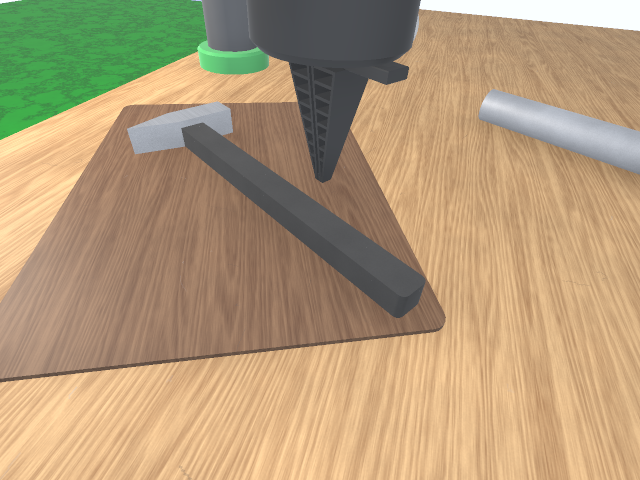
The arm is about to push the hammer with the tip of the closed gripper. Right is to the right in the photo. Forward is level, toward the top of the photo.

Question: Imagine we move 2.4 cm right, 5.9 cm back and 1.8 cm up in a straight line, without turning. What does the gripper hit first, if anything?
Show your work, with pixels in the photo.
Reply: Path of the gripper's tip: (323, 178) to (370, 210)
Height above the table: 1.4 cm to 3.2 cm
Nothing is in the way.
Answer: Nothing
